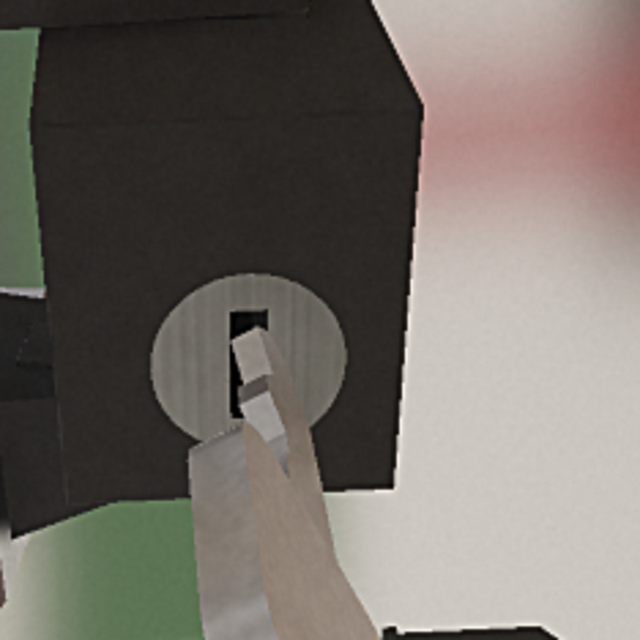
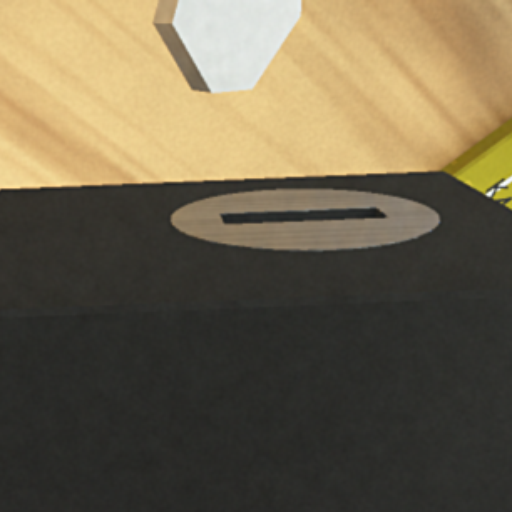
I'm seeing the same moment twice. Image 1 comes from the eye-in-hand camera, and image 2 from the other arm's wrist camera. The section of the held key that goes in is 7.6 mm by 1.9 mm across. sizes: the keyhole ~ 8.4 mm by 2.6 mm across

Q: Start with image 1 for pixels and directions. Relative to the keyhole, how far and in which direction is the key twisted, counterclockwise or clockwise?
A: It's twisted 27° counterclockwise.
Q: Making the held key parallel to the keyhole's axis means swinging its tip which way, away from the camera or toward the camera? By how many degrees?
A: 0°
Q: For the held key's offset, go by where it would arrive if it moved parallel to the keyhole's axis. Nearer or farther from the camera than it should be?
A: nearer
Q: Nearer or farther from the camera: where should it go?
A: farther
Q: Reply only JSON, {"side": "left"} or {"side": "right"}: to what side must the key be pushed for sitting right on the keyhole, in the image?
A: {"side": "left"}
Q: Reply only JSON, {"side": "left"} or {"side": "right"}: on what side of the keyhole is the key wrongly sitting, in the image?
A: {"side": "right"}
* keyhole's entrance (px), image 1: [248, 365]
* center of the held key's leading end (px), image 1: [263, 352]
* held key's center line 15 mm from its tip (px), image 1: [285, 478]
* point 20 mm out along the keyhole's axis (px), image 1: [274, 528]
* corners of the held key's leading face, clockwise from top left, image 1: [242, 344], [268, 331], [283, 359], [258, 372]
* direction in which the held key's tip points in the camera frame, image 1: [-0.04, -0.65, 0.76]
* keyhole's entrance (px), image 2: [302, 216]
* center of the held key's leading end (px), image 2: [221, 89]
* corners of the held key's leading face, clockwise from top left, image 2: [191, 90], [231, 86], [252, 89], [212, 93]
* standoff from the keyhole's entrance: 0.6 cm
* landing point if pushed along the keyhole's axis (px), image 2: [220, 217]
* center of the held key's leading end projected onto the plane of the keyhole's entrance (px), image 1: [255, 309]
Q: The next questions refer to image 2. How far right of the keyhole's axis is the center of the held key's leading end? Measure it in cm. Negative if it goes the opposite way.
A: -0.4
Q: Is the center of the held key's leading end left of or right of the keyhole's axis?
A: left
